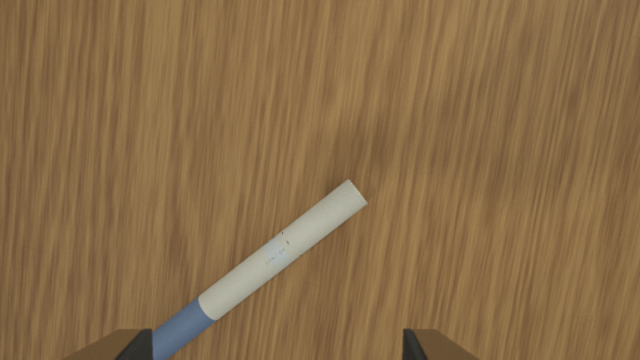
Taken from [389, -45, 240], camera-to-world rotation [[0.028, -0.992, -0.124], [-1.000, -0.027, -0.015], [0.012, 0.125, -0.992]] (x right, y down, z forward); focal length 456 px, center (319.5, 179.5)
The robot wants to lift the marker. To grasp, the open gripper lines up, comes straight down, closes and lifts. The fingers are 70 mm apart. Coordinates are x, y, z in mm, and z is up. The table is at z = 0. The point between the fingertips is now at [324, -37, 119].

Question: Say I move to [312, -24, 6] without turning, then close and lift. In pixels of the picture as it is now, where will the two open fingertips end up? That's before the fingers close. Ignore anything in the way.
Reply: [205, 266] and [337, 266]

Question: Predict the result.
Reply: It's held firmly, and lifts cleanly.

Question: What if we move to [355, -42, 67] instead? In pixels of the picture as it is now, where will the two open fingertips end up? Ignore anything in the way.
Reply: [213, 208] and [394, 209]
